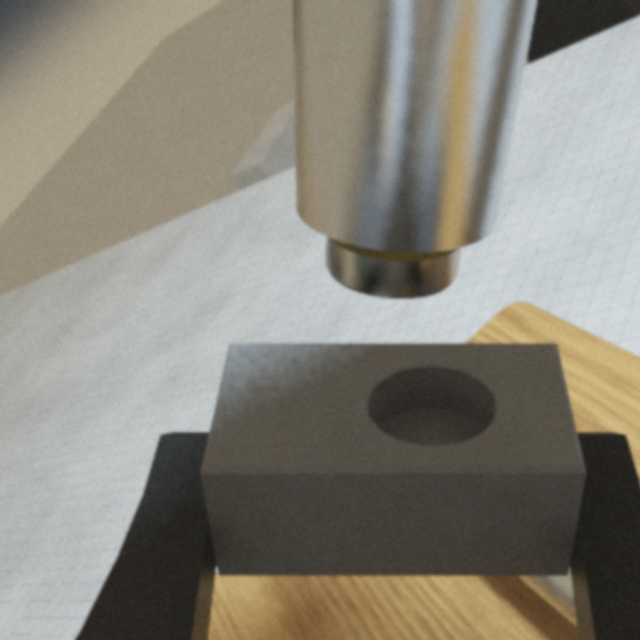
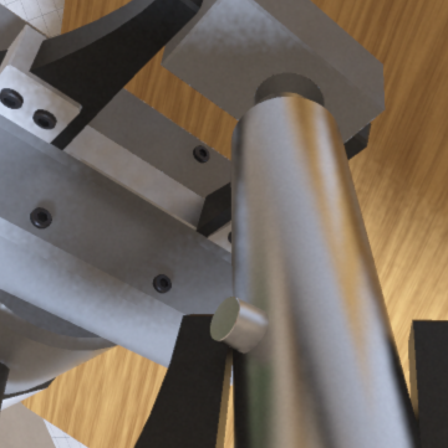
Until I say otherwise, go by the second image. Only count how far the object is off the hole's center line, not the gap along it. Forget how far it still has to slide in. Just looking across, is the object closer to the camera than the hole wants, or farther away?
closer
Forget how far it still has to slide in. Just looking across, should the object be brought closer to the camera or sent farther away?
farther away
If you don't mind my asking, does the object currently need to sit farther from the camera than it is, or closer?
farther
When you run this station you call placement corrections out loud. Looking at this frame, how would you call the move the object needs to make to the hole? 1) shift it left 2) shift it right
2
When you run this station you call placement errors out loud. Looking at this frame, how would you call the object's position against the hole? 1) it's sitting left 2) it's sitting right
1
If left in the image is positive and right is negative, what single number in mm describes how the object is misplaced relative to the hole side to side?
+0.8 mm
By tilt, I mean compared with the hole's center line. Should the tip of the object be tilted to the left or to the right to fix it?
The tip should be tilted to the right.
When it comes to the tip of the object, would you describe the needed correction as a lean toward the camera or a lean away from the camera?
Toward
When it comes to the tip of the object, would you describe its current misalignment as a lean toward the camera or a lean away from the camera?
Away
